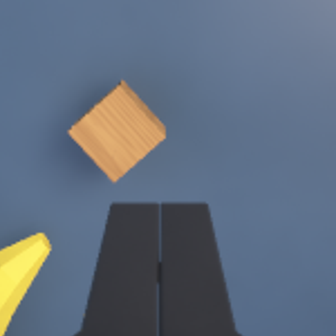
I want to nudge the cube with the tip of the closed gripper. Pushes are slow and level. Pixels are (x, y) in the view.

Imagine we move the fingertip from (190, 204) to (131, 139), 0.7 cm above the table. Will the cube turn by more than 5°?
No
